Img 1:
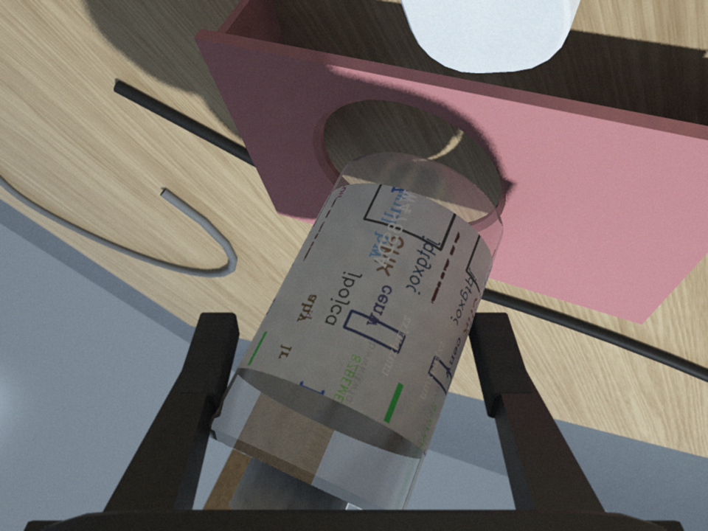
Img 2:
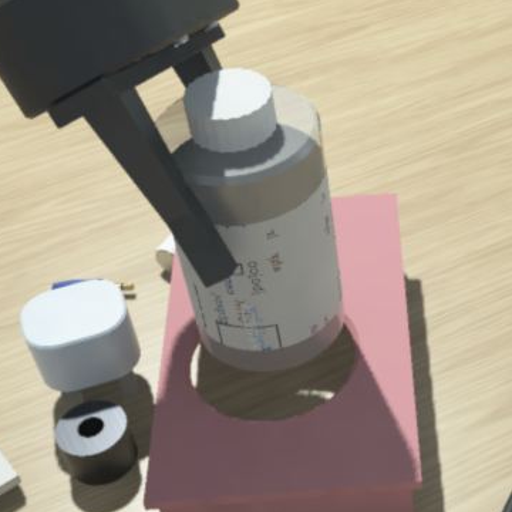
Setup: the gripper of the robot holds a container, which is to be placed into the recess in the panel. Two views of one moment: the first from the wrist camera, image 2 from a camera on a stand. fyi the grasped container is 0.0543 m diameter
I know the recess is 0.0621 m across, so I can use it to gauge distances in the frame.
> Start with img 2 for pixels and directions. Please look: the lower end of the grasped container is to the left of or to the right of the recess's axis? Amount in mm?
right, 2.6 mm
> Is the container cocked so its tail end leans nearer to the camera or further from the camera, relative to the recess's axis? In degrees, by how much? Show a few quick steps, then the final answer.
If it were straight, the container would be seen about 45° from end-on
It's seen about 45° from end-on
Its tail end leans 45 - 45 = 0°
Final answer: 0°
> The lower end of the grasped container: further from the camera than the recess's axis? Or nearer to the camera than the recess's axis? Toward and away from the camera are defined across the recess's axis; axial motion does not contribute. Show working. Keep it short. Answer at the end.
Img 2: leading end at [272, 320], recess at [272, 352]
Img 1: leading end at [419, 207], recess at [404, 177]
Let g be the gap along the axis, d the offset away from img 2's camera, and s the offset to the right in img 2
s ≈ 2.6 mm
In img 2 it looks 11.7 mm out along the axis: 0.69 g + 0.73 d = 11.7
In img 1 it looks 6.4 mm out along the axis: 0.83 g - 0.26 d + 0.49 s = 6.4
Solving: g = 8.6 mm, d = 7.9 mm
Final answer: further
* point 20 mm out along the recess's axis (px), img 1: [381, 226]
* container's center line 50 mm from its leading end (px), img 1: [357, 348]
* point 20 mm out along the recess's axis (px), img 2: [264, 315]
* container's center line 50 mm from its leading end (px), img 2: [252, 217]
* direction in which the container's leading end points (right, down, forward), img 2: [0.04, 0.67, 0.74]
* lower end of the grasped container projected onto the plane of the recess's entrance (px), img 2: [275, 336]
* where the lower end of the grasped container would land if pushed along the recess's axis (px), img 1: [429, 186]
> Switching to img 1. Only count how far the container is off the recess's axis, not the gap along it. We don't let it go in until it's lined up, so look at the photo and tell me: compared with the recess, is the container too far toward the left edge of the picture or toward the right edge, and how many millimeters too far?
Toward the right edge, 8.4 mm
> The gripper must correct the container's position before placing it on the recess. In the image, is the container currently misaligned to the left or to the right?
To the right
